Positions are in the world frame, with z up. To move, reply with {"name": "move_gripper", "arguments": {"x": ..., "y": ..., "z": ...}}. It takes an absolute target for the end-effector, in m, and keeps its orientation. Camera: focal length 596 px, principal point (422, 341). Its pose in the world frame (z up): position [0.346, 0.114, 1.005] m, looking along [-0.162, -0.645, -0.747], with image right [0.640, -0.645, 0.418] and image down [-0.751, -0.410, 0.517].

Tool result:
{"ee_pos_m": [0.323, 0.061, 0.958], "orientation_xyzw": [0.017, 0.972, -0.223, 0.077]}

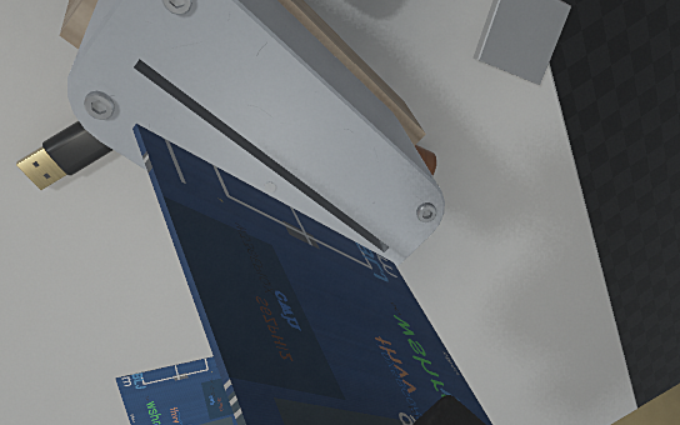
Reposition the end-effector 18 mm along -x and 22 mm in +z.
{"name": "move_gripper", "arguments": {"x": 0.305, "y": 0.061, "z": 0.980}}
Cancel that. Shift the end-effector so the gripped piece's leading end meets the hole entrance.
{"name": "move_gripper", "arguments": {"x": 0.325, "y": 0.060, "z": 0.943}}
